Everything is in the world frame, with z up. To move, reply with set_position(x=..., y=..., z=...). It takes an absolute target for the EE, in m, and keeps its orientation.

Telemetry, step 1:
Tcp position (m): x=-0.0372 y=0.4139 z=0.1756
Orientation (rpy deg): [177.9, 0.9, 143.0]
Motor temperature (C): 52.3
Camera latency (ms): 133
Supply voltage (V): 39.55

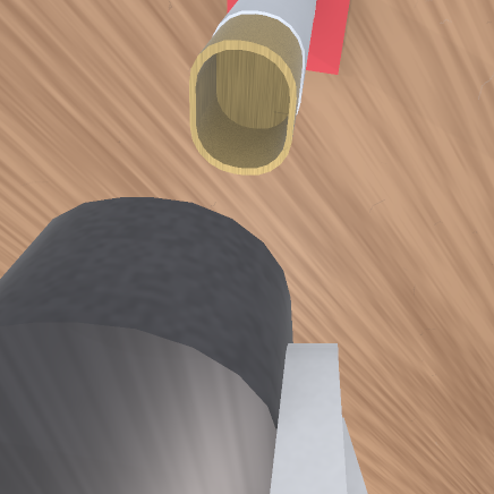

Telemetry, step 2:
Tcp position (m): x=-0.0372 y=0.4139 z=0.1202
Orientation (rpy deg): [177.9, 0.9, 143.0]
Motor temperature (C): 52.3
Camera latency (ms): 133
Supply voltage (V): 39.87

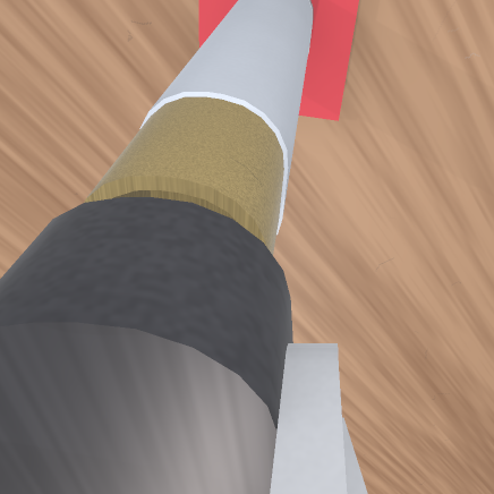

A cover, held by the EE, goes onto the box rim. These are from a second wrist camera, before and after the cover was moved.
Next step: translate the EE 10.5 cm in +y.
set_position(x=-0.0372, y=0.5189, z=0.1202)
